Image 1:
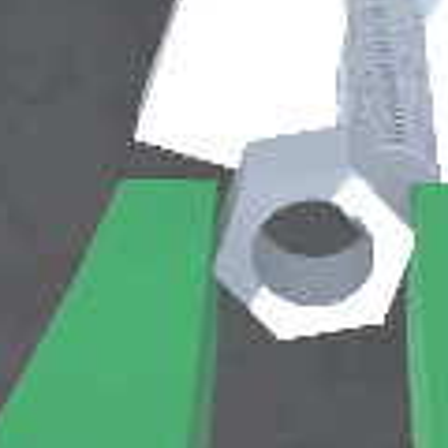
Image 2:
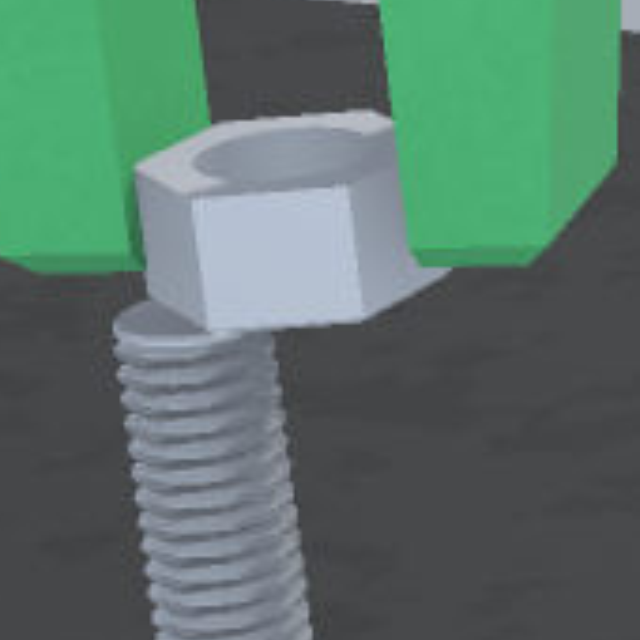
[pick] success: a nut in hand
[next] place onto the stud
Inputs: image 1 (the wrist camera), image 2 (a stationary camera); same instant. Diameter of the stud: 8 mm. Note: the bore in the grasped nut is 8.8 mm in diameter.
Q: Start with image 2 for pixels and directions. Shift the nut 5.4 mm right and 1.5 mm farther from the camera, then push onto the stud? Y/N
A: No. That move goes the wrong way. Move the nut 5.4 mm left and 1.5 mm farther from the camera. Then guide it straight on.
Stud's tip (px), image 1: (389, 193)
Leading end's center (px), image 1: (314, 205)
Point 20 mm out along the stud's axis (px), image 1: (398, 348)
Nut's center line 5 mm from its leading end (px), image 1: (314, 241)
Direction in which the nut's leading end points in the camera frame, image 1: [0.00, -0.36, 0.93]
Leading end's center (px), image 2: (299, 288)
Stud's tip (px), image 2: (190, 312)
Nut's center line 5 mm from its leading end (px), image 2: (287, 189)
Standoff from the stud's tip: 1.0 mm
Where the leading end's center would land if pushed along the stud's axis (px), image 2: (302, 308)
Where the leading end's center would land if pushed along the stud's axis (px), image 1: (314, 198)
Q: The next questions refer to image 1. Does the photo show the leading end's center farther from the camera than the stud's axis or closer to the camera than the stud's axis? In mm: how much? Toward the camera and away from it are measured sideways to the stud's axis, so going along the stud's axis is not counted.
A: 0.3 mm farther
